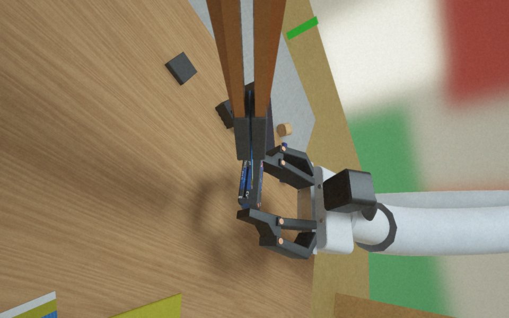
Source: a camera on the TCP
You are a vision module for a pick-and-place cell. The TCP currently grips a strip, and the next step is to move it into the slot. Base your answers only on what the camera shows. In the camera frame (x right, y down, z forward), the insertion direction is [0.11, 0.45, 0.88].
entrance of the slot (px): [245, 181]
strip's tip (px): [252, 174]
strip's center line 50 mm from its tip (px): [250, 117]
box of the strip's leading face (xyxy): [251, 161, 252, 188]
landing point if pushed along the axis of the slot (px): [254, 181]

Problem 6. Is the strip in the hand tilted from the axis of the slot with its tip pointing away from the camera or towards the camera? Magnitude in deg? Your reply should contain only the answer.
towards, 12°

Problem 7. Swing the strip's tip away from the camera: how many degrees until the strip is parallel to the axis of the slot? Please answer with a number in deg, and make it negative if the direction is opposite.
+12

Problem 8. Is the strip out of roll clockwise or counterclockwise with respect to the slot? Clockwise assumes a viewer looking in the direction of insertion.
counterclockwise

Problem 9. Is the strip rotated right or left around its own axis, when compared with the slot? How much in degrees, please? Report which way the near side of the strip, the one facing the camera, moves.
right, 6°

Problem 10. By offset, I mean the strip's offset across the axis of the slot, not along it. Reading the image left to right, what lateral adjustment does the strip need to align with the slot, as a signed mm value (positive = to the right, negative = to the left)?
-6.2 mm

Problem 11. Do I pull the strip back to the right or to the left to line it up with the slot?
left

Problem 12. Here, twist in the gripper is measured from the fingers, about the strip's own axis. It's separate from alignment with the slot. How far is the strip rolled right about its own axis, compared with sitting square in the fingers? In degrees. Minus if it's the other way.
-1

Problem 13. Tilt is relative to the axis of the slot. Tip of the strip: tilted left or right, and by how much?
Left by 9°

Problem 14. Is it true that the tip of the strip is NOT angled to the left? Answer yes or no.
no
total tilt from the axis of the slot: 15°
